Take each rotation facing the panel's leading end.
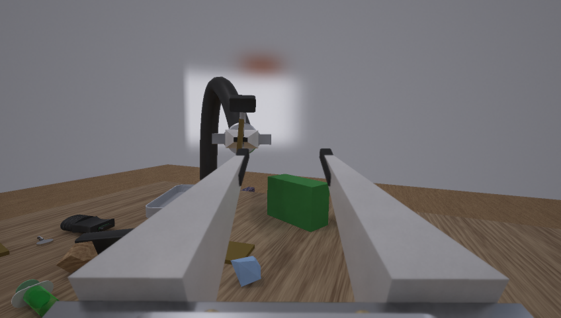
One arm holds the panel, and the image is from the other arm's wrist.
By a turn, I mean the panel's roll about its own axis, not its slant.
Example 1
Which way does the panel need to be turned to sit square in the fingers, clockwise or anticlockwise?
anticlockwise
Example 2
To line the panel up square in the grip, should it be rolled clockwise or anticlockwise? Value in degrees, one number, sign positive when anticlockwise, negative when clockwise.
+5
